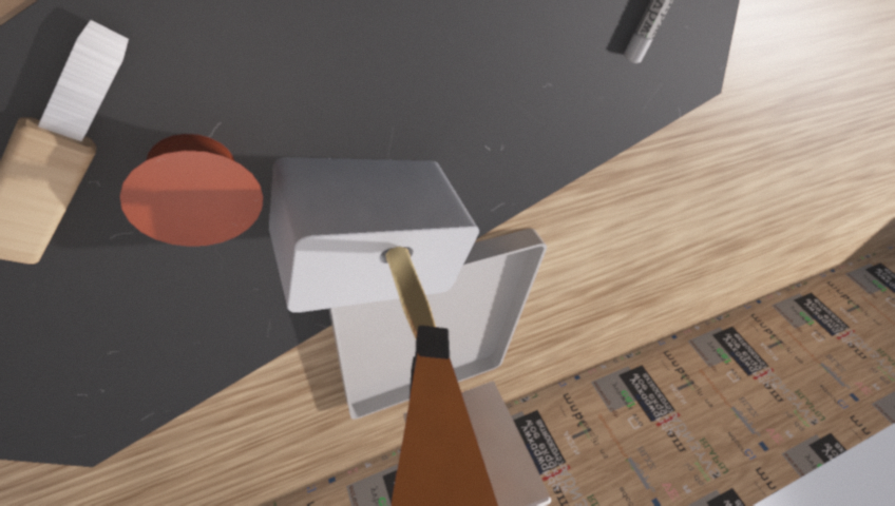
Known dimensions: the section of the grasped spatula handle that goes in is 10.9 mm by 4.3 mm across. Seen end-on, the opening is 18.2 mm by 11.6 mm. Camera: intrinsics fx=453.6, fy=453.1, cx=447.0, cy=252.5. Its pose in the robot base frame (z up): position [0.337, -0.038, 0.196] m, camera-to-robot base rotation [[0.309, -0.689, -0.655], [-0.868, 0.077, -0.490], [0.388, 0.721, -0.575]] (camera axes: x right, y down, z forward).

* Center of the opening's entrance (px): x=396, y=255
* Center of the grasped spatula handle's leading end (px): x=395, y=249
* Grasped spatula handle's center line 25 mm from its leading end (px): x=405, y=277
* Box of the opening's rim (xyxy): [378, 246, 413, 263]
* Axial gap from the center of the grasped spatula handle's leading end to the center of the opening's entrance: 0.001 m
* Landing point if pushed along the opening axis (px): x=394, y=248
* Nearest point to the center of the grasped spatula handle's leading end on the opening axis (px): x=397, y=256
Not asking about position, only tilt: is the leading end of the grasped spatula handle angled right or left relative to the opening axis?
Right
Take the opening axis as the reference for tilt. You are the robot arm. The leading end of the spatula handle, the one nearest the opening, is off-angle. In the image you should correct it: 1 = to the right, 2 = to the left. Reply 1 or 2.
2
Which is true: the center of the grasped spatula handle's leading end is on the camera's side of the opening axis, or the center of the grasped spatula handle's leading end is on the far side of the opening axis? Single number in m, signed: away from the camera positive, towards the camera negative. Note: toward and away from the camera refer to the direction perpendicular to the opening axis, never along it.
-0.006
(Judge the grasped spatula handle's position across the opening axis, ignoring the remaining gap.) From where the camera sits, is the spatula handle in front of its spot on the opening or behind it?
in front
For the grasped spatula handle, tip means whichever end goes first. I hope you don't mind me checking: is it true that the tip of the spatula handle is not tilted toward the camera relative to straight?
Yes
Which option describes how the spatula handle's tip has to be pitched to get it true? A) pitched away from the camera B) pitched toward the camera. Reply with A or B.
B
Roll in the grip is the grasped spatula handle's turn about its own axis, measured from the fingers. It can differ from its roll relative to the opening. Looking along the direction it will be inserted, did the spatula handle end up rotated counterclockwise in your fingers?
Yes
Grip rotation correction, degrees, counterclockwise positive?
-21°
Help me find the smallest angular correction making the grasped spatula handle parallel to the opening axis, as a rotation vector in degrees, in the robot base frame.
[12, -16, 0]
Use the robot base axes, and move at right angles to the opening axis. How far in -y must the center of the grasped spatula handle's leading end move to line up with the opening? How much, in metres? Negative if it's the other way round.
0.002
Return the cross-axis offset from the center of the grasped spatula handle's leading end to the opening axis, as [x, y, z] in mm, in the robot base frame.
[-5.4, -2.2, 0.0]
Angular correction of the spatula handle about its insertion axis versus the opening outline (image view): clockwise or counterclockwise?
clockwise
